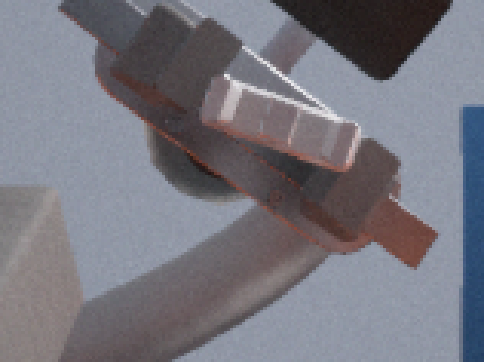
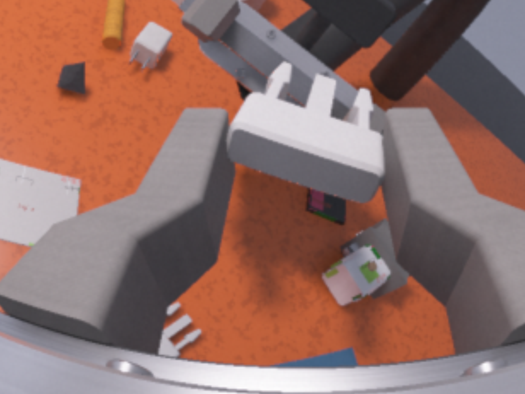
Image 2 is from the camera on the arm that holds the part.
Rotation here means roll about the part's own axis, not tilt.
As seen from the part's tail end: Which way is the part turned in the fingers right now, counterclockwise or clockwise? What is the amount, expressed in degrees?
clockwise, 17 degrees

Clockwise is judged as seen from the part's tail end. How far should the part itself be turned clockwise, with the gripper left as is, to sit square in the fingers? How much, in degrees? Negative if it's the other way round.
-17
